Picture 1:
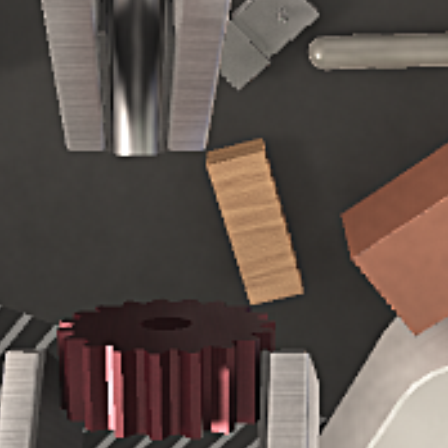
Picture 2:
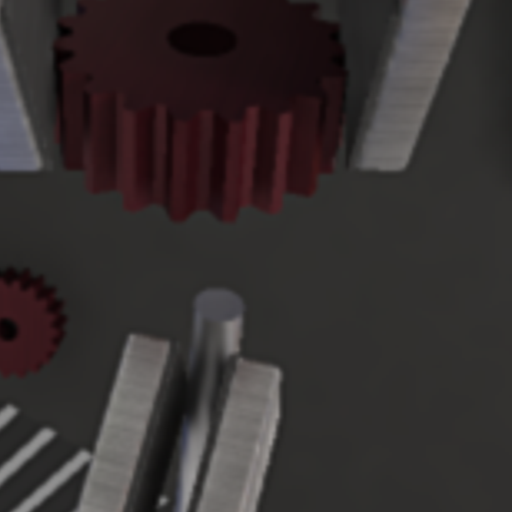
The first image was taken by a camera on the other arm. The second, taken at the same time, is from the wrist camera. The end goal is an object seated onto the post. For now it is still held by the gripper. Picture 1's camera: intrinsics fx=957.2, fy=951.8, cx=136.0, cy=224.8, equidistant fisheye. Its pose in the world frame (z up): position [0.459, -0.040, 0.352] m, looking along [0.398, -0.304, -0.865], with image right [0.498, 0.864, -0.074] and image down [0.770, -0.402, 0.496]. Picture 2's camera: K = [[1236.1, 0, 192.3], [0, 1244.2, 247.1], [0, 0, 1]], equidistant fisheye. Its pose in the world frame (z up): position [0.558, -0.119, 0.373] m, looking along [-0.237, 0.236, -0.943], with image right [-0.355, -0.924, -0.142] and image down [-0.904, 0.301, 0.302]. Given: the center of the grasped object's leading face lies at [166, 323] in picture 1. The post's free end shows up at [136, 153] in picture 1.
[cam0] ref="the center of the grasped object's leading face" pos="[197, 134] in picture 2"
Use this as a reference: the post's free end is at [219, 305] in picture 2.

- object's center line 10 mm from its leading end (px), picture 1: [167, 382]
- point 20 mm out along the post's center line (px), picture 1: [136, 277]
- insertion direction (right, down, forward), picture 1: [0.00, -0.99, -0.16]
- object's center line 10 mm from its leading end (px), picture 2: [201, 63]
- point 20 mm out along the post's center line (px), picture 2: [232, 185]
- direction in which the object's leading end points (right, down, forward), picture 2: [-0.04, 0.77, 0.63]
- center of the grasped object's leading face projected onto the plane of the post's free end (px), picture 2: [183, 302]
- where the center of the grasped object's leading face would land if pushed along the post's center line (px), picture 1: [167, 154]
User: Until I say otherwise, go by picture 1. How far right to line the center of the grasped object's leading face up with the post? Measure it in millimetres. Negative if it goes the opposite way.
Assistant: -4.8
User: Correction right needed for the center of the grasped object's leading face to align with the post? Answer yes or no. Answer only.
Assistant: no
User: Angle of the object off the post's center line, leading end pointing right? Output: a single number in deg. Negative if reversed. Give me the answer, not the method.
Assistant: -1.6
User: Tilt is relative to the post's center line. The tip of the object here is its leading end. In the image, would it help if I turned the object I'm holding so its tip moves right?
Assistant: Yes
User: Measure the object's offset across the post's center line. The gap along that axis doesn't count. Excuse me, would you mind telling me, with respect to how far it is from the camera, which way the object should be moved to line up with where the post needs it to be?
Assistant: Farther from the camera
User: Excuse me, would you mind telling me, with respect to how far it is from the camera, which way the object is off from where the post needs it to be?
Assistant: Too near the camera
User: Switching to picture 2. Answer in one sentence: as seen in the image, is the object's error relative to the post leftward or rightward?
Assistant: Its error is leftward.
